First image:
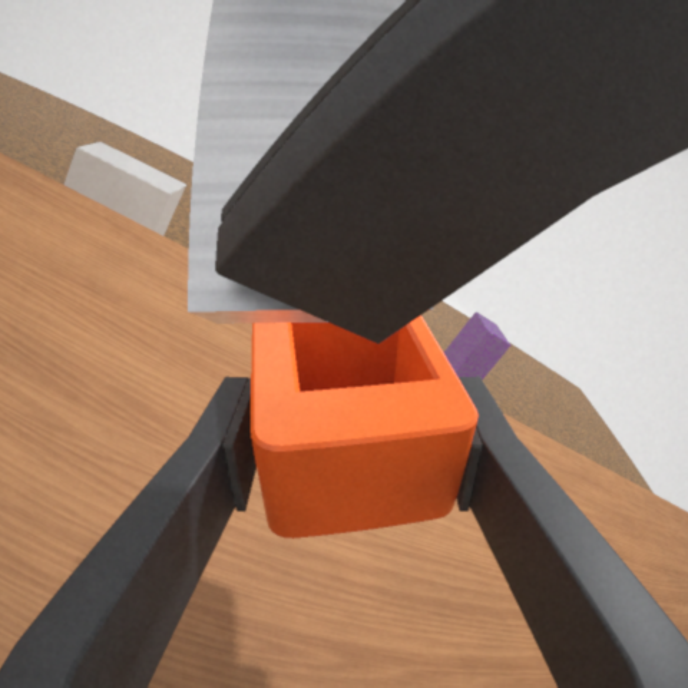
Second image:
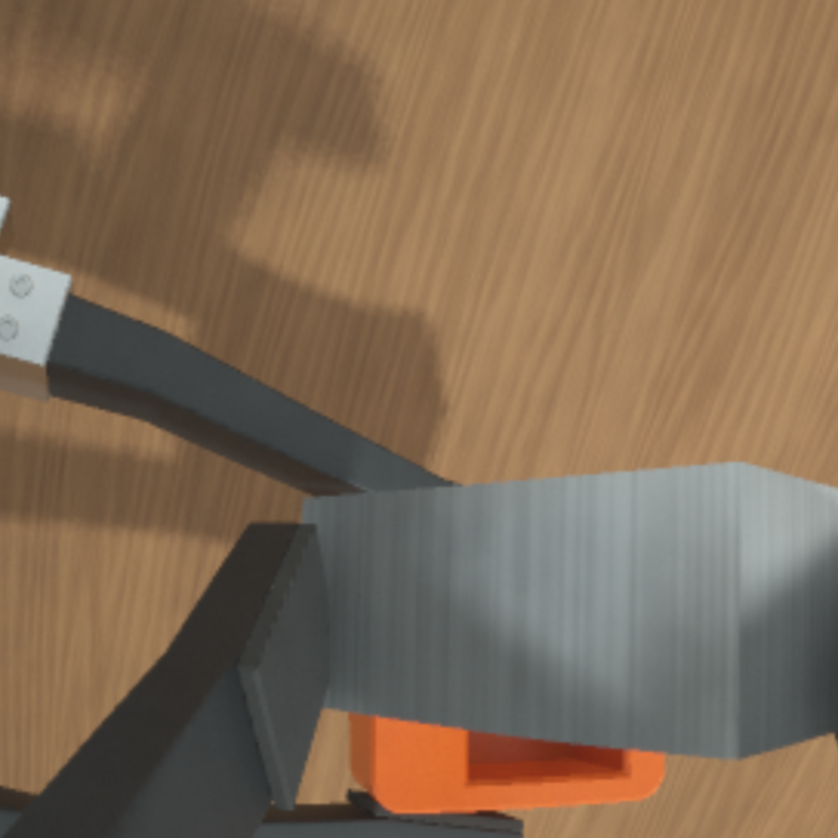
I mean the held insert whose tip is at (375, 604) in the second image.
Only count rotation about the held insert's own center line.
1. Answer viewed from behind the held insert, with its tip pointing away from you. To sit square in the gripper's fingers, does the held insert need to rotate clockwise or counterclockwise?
counterclockwise
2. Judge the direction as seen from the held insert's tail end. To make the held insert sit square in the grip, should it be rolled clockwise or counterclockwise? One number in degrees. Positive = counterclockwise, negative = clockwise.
+4
